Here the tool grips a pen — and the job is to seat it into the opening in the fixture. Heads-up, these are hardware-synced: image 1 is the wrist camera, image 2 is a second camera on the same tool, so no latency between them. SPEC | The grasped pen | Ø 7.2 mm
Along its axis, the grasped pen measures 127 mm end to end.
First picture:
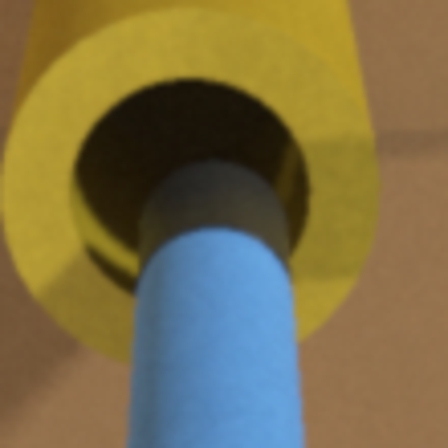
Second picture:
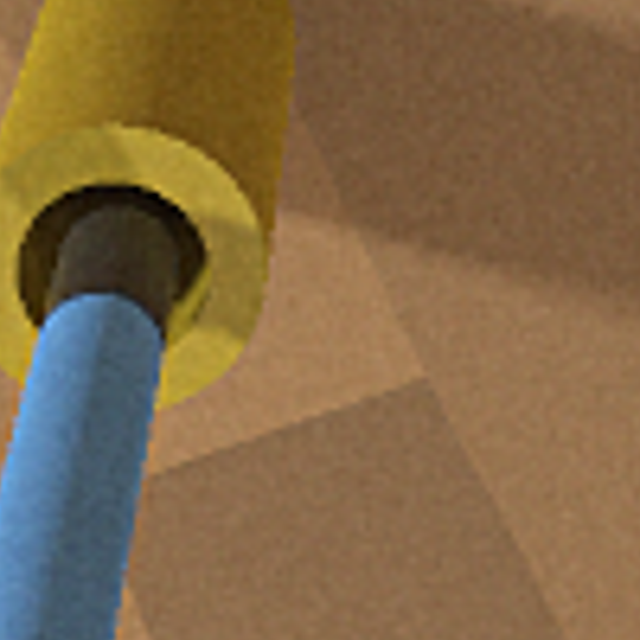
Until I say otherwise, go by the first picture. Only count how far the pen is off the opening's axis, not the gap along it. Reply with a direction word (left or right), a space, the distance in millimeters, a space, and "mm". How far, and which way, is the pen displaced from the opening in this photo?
right 1 mm
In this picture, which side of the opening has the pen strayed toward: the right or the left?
It has strayed toward the right.
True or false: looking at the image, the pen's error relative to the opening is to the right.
True
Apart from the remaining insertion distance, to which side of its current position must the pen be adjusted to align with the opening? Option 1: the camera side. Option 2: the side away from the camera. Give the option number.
1
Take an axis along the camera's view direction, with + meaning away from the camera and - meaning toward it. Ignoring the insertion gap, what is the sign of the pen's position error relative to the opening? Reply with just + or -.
+
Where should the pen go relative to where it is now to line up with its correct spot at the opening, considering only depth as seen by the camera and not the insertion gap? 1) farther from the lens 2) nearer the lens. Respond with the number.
2
